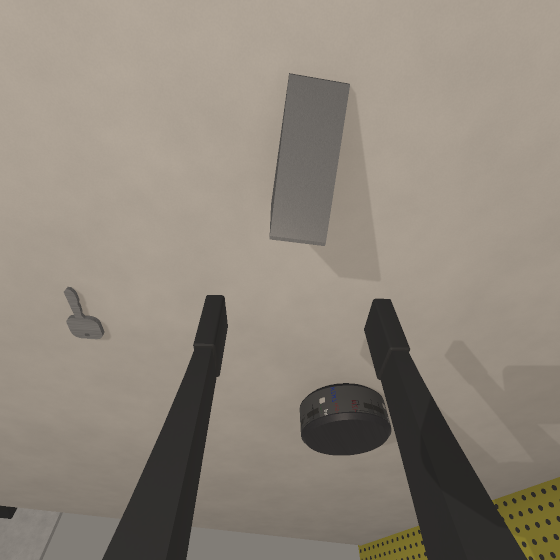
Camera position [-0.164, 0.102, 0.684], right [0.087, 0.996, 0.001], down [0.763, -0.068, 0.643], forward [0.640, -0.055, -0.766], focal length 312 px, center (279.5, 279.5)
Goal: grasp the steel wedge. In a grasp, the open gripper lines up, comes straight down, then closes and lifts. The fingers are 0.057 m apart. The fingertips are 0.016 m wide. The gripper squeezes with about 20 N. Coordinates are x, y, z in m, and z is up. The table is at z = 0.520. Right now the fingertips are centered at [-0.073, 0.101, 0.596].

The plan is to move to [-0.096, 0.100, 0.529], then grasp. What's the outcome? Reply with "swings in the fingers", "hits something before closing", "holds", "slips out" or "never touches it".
holds

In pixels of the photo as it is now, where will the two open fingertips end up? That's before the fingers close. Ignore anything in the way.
[233, 188] and [342, 191]

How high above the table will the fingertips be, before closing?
0.009 m
